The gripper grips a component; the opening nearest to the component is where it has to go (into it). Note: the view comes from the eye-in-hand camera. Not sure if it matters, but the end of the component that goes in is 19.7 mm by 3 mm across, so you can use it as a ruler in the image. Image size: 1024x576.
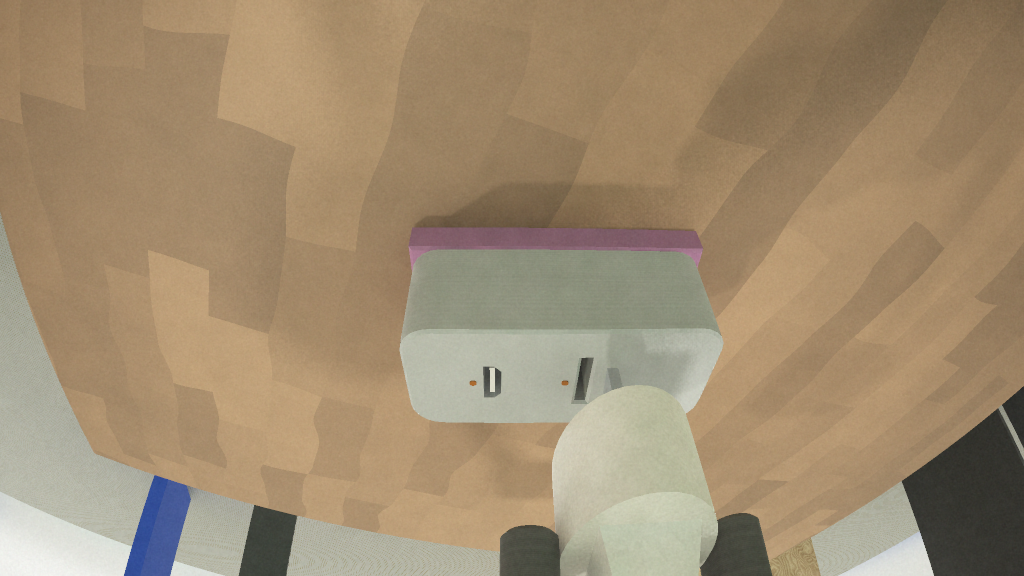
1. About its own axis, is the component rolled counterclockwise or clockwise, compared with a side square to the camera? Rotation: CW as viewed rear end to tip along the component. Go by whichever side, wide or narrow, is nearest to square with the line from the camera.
Clockwise
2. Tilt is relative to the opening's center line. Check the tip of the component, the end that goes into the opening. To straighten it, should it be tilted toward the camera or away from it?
Toward the camera
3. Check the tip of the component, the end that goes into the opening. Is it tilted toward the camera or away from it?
Away from it
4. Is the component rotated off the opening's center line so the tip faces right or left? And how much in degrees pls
Left, 1 degree
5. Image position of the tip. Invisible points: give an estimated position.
x=607, y=393
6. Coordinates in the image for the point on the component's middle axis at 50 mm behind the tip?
x=635, y=555
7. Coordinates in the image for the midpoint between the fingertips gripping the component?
x=631, y=537
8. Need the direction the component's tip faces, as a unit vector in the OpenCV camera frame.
[0.00, -0.55, 0.83]
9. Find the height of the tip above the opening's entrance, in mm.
4.5 mm
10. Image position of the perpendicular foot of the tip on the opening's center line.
x=585, y=395
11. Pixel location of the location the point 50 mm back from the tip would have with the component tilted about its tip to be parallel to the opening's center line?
x=631, y=569
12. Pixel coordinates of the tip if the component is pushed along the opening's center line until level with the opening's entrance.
x=605, y=380
